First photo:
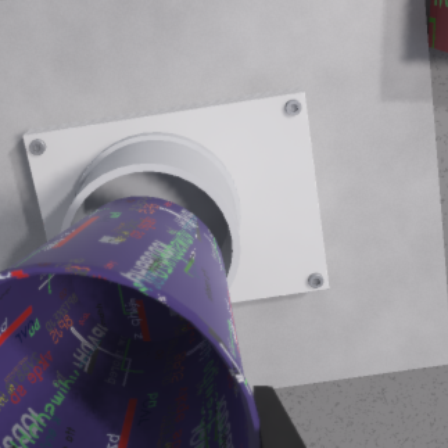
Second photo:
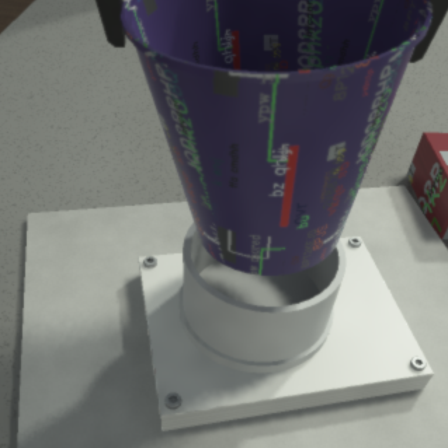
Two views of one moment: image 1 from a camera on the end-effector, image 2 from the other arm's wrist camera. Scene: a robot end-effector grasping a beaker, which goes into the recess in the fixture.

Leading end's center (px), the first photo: (145, 271)
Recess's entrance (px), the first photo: (150, 250)
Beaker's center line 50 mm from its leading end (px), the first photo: (106, 361)
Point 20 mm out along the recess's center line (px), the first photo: (144, 276)
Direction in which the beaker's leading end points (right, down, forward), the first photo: [0.10, -0.22, 0.97]
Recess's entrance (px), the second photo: (265, 250)
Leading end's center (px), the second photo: (269, 224)
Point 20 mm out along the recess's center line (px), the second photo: (271, 211)
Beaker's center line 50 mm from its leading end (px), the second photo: (272, 98)
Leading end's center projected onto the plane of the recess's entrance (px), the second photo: (264, 251)
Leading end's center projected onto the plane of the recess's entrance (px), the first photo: (149, 252)

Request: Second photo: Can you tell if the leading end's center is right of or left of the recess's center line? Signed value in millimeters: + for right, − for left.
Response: -0.1

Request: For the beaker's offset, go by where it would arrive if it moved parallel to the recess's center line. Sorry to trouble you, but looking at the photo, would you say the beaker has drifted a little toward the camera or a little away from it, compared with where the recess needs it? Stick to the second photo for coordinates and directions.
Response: toward

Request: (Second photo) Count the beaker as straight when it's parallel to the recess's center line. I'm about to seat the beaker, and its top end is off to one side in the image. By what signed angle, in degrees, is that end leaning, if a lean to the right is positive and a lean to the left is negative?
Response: -6°

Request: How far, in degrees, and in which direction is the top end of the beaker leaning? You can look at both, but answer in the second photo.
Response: 6° to the left

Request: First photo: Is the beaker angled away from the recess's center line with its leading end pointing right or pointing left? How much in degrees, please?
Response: Right, 6 degrees

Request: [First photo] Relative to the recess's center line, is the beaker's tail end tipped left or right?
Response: Left
